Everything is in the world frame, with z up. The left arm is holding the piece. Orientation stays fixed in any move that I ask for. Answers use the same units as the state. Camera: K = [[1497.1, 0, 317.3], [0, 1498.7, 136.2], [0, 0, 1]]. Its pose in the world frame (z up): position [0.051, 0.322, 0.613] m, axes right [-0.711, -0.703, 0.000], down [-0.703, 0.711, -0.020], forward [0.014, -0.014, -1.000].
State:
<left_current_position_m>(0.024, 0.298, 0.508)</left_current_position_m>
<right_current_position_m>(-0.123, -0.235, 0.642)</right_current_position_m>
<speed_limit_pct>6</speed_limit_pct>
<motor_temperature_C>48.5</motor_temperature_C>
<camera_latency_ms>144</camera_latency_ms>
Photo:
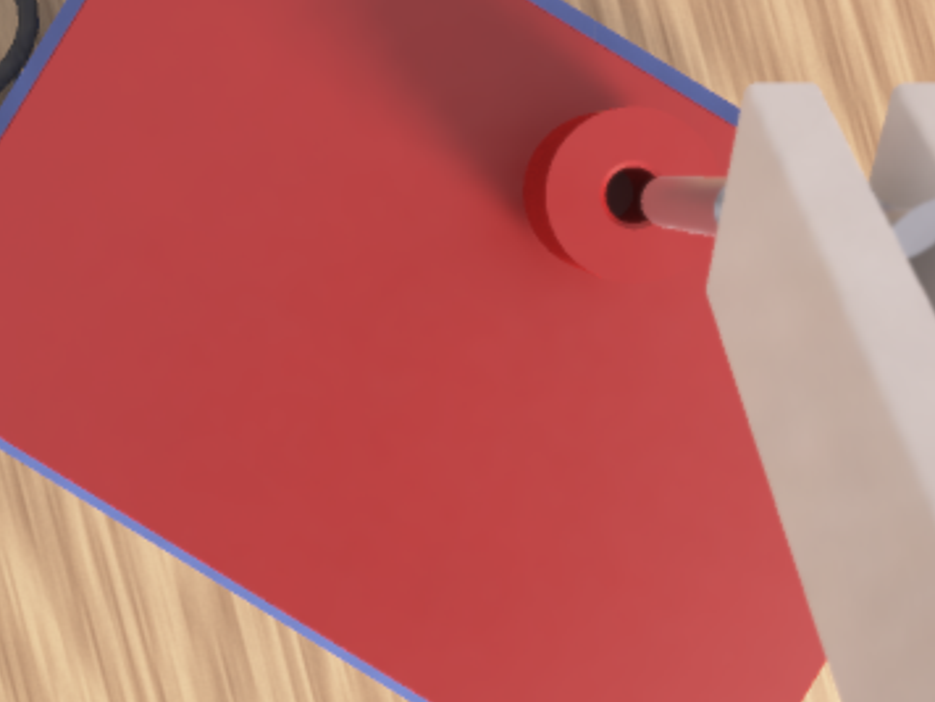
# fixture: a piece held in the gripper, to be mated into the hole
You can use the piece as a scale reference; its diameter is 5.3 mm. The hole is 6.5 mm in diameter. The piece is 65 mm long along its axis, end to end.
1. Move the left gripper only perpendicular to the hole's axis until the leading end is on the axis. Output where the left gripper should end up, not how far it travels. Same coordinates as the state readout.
(0.024, 0.298, 0.508)
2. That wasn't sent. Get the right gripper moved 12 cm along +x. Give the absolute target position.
(-0.003, -0.235, 0.642)
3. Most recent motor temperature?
48.5 C
